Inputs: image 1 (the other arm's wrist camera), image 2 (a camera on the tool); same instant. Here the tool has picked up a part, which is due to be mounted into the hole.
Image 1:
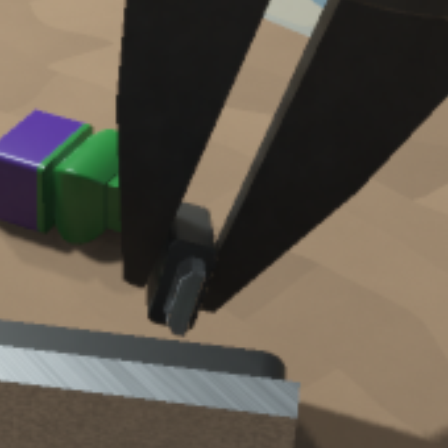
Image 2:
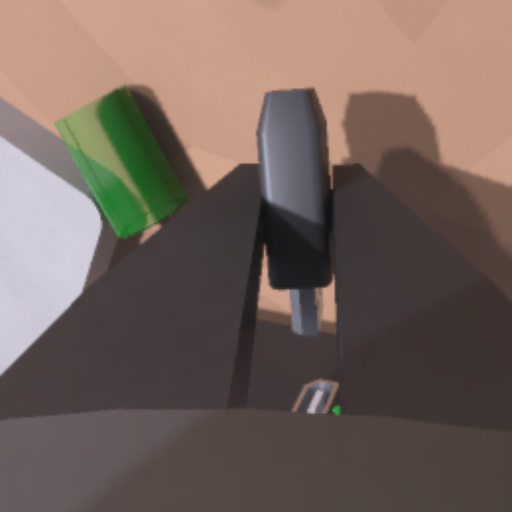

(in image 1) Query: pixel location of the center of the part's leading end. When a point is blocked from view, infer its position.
(184, 304)
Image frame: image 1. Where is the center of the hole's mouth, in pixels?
(165, 394)
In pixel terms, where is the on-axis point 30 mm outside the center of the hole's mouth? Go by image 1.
(185, 298)
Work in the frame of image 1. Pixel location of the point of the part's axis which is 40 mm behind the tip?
(176, 234)
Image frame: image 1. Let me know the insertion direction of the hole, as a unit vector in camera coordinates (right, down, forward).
[-0.20, 0.59, -0.78]
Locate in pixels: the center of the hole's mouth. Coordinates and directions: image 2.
(312, 405)
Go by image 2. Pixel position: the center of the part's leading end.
(308, 321)
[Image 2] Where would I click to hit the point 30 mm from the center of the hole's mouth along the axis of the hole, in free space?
(311, 281)
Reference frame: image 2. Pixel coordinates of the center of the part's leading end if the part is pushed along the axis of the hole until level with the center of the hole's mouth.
(309, 416)
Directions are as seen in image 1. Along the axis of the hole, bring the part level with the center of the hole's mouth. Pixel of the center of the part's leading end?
(168, 381)
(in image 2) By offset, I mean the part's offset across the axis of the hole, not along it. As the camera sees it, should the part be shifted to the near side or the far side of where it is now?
the far side
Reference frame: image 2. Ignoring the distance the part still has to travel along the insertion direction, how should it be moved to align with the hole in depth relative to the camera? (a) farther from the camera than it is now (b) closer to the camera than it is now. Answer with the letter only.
a
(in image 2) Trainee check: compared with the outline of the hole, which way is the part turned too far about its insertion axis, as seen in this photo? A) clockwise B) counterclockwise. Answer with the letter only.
B
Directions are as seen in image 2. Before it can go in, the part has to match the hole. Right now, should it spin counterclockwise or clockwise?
clockwise
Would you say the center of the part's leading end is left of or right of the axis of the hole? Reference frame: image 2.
left
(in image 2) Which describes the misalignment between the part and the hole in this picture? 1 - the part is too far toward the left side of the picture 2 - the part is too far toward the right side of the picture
1
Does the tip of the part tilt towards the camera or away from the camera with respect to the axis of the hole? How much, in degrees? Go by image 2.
towards, 16°
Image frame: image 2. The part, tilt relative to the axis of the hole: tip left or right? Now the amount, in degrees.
right, 4°
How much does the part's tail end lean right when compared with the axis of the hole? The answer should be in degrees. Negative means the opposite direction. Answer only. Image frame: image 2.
-4
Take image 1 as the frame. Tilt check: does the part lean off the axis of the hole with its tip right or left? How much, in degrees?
right, 7°
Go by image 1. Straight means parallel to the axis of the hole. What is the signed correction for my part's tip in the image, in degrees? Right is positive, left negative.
-7°
